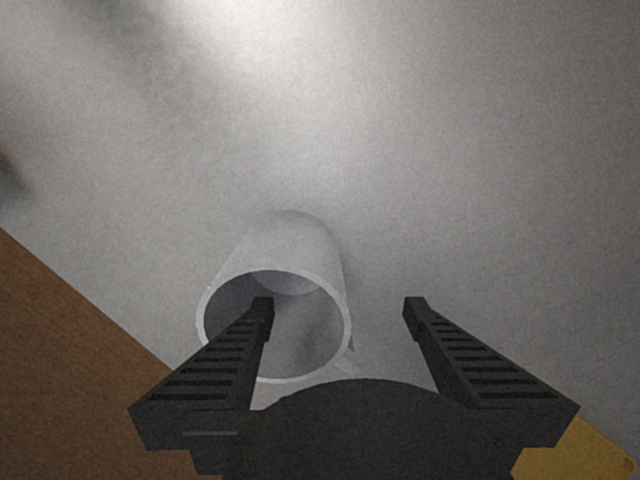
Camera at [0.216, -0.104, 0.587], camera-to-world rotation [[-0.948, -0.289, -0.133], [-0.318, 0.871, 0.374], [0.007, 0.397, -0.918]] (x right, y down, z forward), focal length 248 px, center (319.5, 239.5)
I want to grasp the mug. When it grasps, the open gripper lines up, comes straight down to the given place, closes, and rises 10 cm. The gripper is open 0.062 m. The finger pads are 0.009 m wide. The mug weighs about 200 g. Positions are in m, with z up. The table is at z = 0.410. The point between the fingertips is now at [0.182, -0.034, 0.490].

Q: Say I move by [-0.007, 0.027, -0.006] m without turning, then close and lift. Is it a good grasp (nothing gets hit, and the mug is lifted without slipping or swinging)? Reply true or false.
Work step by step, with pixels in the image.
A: Open fingertips: [277, 340] and [390, 340]
Their height above the table: 0.074 m
Way in: clear.
The fingers overlap it by 0.007 m from their tips.
Width at the pads: 0.007 m
Once gripped, the pads press on it head-on.
Weight: about 200 g
Center of mass: [292, 284], 0.031 m horizontally from the middle of where it's gripped
The pads can hold that.
Answer: true

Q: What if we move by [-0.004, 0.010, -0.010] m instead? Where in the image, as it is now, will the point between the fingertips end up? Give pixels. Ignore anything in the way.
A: [338, 309]

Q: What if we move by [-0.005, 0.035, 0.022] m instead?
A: [326, 399]

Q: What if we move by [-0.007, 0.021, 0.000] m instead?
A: [337, 340]

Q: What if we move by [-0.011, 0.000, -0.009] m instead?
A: [356, 300]

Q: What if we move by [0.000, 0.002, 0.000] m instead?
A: [337, 309]

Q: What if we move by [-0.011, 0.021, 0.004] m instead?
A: [344, 349]

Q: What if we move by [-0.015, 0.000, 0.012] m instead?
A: [371, 331]

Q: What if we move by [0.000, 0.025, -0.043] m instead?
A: [321, 293]
